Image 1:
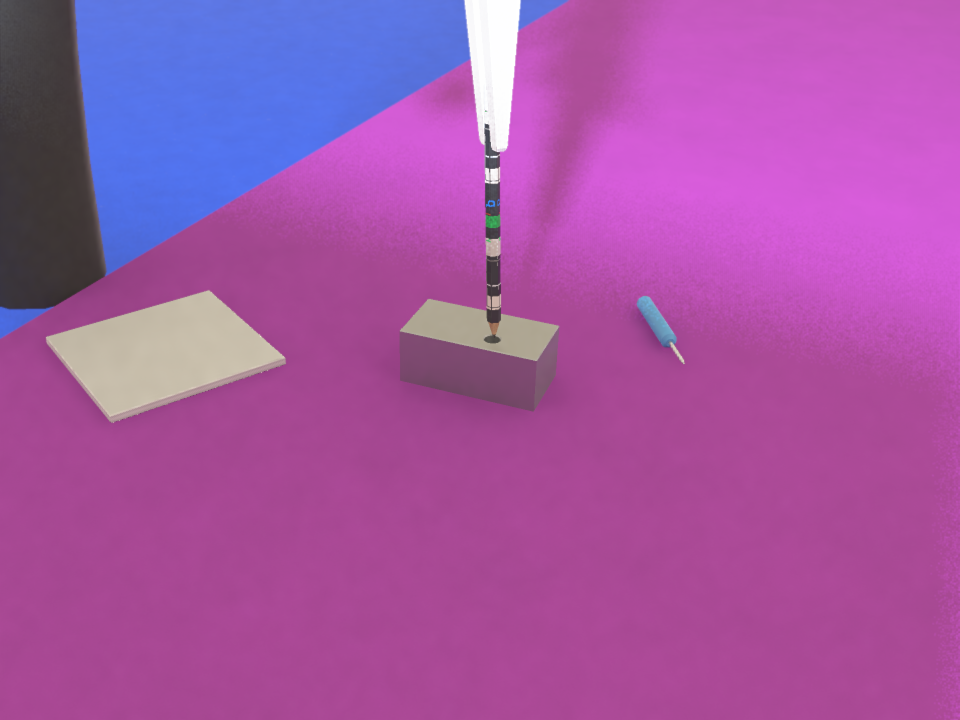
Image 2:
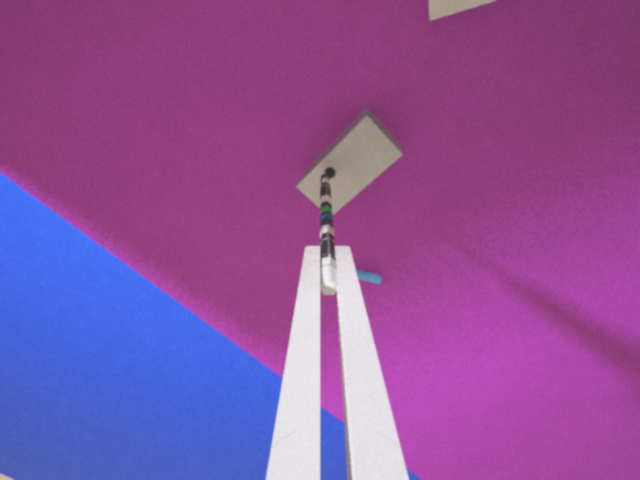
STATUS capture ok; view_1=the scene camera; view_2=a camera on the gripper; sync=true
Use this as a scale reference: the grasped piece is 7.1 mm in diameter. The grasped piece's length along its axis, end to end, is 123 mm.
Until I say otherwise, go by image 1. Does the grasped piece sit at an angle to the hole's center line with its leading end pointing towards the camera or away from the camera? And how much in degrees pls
towards, 7 degrees
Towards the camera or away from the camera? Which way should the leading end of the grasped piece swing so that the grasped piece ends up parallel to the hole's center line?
away
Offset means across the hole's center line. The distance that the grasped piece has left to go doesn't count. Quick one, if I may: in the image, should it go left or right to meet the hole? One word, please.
left
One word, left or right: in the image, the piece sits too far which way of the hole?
right
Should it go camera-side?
No.
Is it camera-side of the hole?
Yes.
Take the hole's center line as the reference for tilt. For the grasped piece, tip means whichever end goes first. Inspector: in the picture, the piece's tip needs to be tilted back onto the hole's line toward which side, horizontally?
Left
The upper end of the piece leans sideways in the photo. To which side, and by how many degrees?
Left, 3°
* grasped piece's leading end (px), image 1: (494, 337)
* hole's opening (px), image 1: (492, 338)
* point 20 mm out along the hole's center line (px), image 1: (493, 303)
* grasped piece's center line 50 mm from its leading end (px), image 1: (493, 240)
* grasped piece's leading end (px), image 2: (324, 173)
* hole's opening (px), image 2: (329, 173)
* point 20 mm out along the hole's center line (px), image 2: (326, 183)
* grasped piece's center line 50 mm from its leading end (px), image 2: (325, 204)
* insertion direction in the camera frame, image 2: [0.13, -0.54, 0.83]
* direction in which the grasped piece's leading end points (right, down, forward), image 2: [0.00, -0.55, 0.84]
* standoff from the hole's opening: 2.5 mm
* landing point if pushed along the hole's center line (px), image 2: (325, 172)
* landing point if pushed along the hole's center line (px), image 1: (493, 342)
